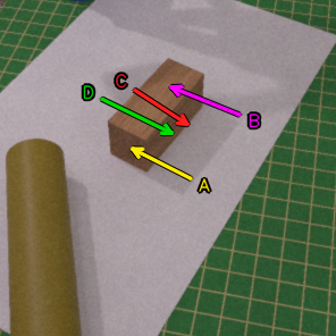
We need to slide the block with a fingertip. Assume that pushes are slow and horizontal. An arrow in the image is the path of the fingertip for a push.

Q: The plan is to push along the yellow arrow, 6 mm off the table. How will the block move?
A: It slides, and turns clockwise by about 35° (seen from above).
